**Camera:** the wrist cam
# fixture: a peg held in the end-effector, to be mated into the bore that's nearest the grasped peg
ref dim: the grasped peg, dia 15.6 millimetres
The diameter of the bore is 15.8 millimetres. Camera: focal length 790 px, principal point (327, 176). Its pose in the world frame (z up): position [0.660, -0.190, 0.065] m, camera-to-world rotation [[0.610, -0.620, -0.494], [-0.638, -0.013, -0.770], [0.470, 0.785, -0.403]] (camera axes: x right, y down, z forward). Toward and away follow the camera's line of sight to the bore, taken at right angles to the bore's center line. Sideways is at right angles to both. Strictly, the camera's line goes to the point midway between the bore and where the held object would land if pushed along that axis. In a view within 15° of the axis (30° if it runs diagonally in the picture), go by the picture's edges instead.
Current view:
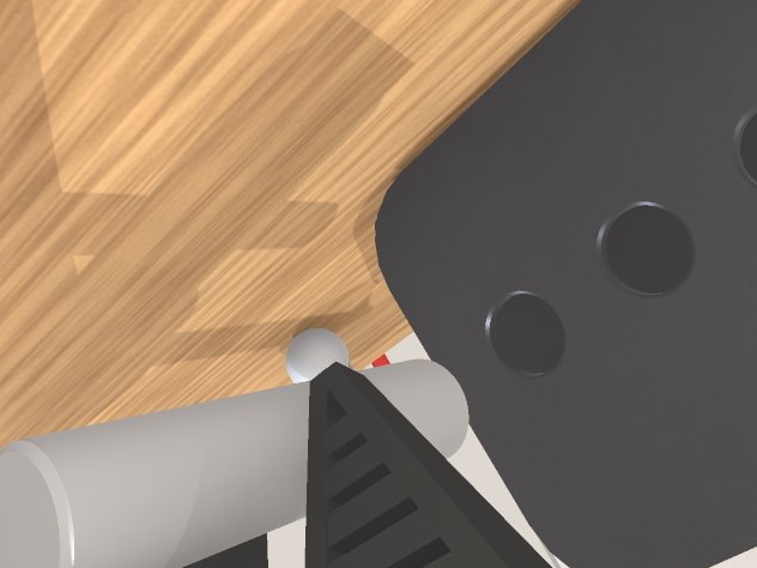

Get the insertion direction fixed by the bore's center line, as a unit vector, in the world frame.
[0.00, -1.00, 0.00]
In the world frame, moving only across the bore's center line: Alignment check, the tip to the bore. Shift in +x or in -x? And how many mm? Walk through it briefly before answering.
Move down in the image ≈ -6.2 mm, along [-0.23, 0.00, 0.97]
Move away from the camera ≈ -0.9 mm, along [-0.97, 0.00, -0.23]
x: -6.2 × -0.23 + -0.9 × -0.97 = 2.3 mm
=> +x, 2.3 mm
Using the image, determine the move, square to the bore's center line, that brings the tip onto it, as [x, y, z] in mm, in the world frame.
[2.3, 0.0, -5.8]
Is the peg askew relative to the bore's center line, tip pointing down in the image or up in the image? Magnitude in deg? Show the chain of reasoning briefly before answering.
Tip at (426, 409)
50 mm back along its center line: (177, 484)
If it were straight, that would be at (173, 508)
The difference has a component of 22.0 px up in the image
At about 9.85 px/mm, that's 22.0 / 9.85 = 2.2 mm
Its back end leans asin(2.2 / 50) = 3° that way, so its tip points down in the image
=> Down, 3°
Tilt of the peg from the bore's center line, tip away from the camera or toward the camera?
Away
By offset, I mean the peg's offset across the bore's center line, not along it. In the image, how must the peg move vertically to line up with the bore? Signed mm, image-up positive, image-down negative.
+6.2 mm
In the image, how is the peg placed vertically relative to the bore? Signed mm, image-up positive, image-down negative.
-6.2 mm
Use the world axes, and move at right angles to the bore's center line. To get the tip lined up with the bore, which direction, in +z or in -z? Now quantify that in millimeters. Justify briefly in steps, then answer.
Move down in the image ≈ -6.2 mm, along [-0.23, 0.00, 0.97]
Move away from the camera ≈ -0.9 mm, along [-0.97, 0.00, -0.23]
z: -6.2 × 0.97 + -0.9 × -0.23 = -5.8 mm
=> -z, 5.8 mm
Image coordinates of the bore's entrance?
(524, 334)
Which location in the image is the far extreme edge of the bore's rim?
(491, 347)
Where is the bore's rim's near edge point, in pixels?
(560, 321)
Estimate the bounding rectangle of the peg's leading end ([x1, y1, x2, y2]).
[389, 364, 466, 455]
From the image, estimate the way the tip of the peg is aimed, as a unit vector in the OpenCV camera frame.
[0.63, 0.07, 0.78]
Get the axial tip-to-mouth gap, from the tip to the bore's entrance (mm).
37.9 mm
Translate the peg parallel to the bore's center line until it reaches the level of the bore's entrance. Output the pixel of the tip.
(533, 367)
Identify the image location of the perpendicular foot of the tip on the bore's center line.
(417, 368)
